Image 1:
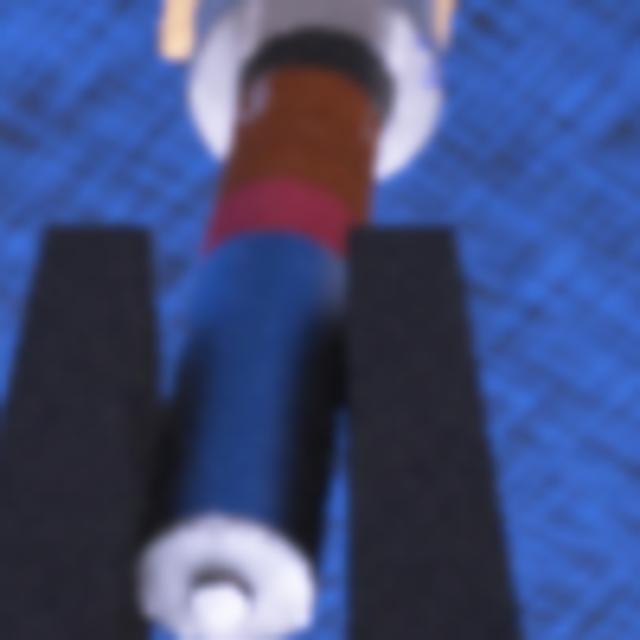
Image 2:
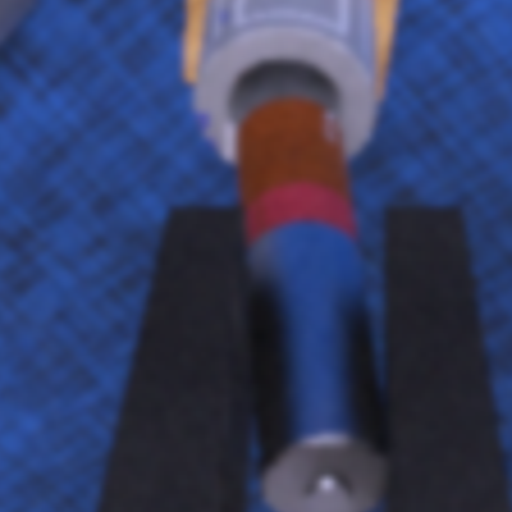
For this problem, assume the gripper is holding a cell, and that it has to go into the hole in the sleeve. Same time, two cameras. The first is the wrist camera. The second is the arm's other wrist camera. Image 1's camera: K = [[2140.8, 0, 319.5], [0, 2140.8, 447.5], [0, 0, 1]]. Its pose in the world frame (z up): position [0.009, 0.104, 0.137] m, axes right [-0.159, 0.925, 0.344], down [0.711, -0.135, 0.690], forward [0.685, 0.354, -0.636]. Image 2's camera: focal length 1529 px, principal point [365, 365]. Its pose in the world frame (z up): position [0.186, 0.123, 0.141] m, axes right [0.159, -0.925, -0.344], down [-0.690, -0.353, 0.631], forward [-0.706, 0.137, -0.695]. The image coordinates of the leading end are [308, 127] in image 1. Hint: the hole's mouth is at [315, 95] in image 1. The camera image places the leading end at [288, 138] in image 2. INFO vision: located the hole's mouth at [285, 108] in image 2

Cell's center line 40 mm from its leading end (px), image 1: [231, 537]
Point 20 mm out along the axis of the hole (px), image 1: [314, 277]
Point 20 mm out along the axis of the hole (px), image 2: [277, 237]
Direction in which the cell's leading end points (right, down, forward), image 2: [-0.10, -0.72, 0.69]
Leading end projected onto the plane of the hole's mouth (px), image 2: [290, 112]
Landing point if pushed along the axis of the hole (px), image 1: [308, 89]
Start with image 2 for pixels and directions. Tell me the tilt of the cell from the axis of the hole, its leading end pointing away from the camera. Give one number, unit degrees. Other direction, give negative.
-1
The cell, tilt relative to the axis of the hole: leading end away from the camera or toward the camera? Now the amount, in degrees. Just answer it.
Toward, 1°
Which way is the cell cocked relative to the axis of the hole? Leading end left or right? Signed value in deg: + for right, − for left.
-6
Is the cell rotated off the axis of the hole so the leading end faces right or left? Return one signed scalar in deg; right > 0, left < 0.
-6
